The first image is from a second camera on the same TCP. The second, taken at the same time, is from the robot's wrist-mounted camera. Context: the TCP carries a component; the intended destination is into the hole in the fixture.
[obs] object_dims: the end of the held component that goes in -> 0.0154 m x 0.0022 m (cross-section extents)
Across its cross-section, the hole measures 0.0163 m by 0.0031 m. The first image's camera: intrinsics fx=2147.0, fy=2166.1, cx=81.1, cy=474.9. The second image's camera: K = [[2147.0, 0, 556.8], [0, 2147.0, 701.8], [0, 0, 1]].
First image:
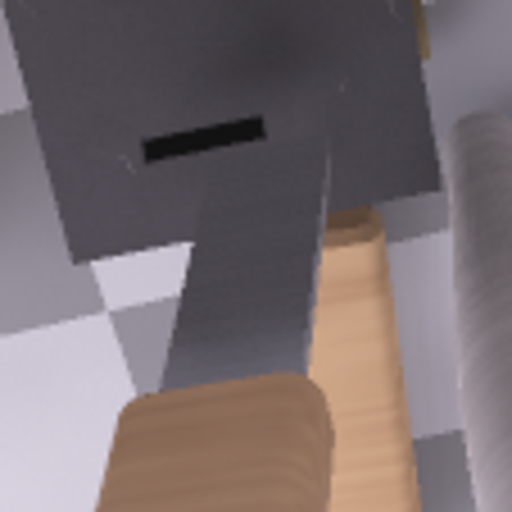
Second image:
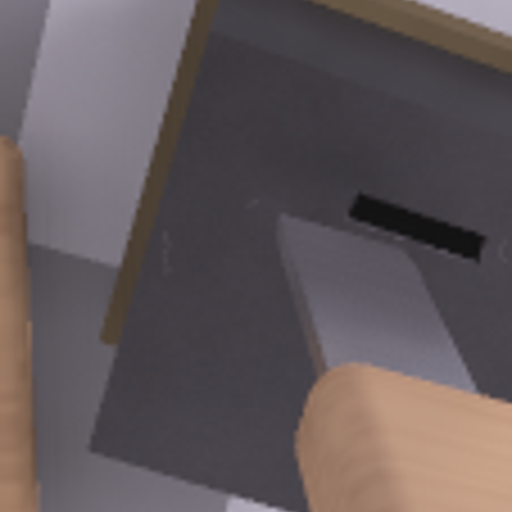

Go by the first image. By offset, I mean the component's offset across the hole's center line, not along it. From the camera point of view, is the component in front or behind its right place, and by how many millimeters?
In front, 3.1 mm
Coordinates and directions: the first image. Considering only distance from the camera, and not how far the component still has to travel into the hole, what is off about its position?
It is too close to the camera
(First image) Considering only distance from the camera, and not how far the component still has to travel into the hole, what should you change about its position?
Move it farther from the camera
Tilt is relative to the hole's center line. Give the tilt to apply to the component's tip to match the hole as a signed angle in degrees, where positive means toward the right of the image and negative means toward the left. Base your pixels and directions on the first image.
-6°
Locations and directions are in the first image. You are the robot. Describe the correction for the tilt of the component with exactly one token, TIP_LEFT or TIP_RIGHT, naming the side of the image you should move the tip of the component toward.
TIP_LEFT
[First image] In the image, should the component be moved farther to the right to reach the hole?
No
